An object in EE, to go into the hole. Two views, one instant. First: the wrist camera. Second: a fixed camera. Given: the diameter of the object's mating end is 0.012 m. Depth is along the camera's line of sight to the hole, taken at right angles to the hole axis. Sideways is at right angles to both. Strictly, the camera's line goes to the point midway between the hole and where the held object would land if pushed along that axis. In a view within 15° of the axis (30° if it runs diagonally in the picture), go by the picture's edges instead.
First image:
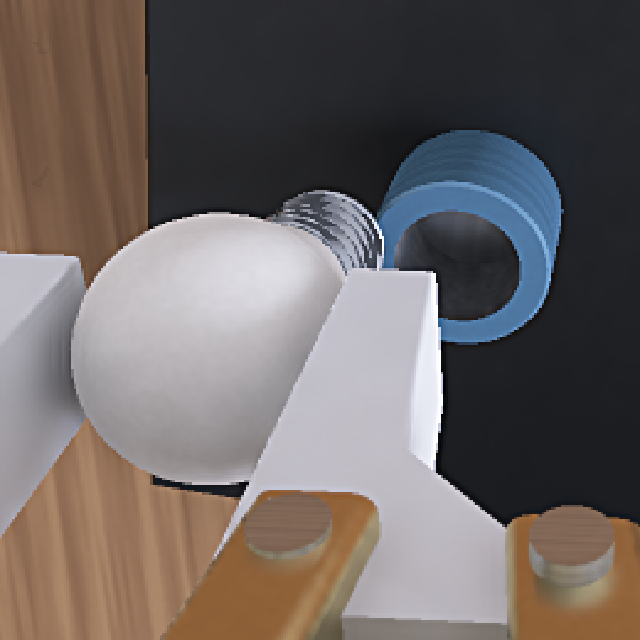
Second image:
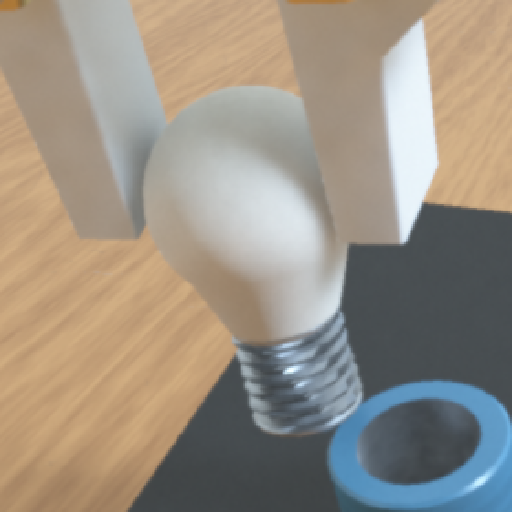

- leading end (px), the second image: [309, 409]
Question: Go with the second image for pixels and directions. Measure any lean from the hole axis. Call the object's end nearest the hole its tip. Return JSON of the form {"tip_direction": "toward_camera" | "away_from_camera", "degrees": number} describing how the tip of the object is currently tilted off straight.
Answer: {"tip_direction": "toward_camera", "degrees": 11}
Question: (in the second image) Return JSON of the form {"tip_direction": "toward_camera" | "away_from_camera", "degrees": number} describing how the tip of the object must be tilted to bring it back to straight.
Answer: {"tip_direction": "away_from_camera", "degrees": 11}
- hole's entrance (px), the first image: [457, 267]
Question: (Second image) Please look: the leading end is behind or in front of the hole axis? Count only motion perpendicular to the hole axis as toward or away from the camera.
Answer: behind
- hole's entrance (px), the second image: [418, 440]
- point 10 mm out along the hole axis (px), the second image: [400, 368]
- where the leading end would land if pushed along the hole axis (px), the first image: [332, 238]
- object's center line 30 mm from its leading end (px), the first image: [194, 372]
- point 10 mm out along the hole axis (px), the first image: [440, 320]
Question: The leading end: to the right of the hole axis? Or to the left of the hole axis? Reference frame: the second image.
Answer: left
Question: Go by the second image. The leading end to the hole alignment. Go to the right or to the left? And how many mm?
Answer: right, 10.1 mm
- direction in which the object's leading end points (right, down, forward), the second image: [0.23, 0.83, 0.50]
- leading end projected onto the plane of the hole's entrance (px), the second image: [312, 417]
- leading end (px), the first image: [329, 243]
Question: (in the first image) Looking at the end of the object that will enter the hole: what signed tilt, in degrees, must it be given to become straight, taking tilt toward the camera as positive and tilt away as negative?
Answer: 7°
